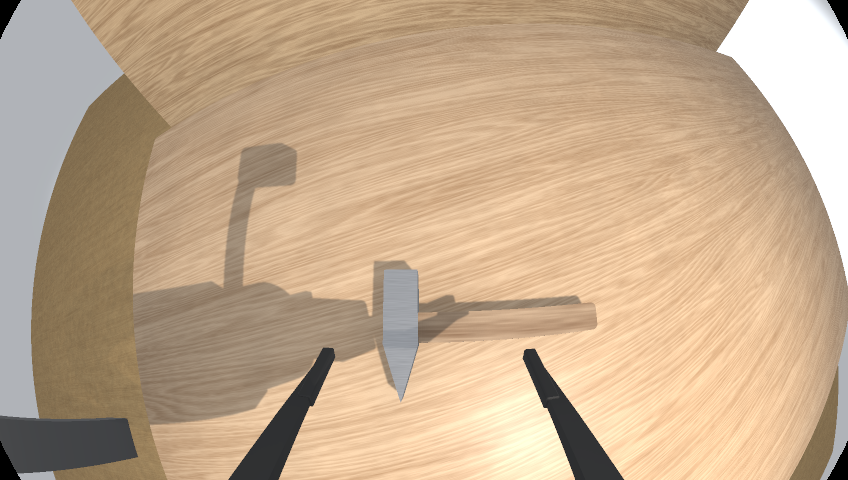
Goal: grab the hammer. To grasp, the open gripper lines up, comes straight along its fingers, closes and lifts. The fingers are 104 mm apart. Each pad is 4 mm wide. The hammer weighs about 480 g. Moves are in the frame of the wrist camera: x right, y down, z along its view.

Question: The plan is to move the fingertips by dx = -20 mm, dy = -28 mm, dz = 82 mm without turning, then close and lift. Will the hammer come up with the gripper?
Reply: Yes
